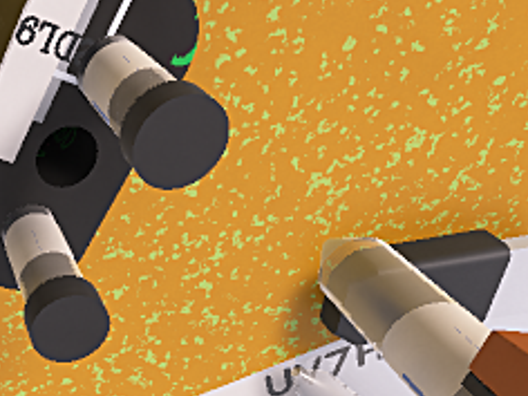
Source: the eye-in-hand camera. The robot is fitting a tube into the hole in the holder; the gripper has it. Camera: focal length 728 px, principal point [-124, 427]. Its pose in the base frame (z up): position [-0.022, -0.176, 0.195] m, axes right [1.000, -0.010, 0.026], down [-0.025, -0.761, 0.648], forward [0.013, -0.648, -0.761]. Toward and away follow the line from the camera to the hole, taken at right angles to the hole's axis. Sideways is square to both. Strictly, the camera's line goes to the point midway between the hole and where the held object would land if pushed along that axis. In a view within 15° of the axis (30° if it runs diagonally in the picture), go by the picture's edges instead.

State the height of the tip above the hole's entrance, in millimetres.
24.5 mm
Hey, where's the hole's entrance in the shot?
[66, 157]
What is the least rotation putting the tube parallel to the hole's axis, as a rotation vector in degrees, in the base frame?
[4, 6, 0]
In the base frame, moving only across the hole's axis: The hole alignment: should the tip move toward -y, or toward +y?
+y
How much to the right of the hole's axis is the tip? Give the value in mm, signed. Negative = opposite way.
+23.9
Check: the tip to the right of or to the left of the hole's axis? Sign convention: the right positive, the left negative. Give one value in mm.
+23.9
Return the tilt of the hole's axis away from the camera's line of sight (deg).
25 degrees
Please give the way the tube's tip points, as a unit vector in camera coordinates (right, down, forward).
[0.09, -0.60, 0.80]
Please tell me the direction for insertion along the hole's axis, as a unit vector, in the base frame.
[0.00, 0.00, -1.00]
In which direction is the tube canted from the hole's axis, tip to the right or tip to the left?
right
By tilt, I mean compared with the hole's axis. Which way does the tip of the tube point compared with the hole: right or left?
Right
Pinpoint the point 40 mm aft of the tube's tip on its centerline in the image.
[448, 359]
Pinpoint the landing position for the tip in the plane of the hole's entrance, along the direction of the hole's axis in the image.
[271, 191]
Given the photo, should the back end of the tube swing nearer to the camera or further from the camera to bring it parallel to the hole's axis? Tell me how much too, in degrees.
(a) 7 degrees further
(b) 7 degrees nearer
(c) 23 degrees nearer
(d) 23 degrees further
a
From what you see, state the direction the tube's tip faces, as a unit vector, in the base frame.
[0.11, -0.06, -0.99]
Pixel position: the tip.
[330, 245]
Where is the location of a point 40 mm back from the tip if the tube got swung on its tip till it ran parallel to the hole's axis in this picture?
[472, 374]
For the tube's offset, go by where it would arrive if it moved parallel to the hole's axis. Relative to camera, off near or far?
Far
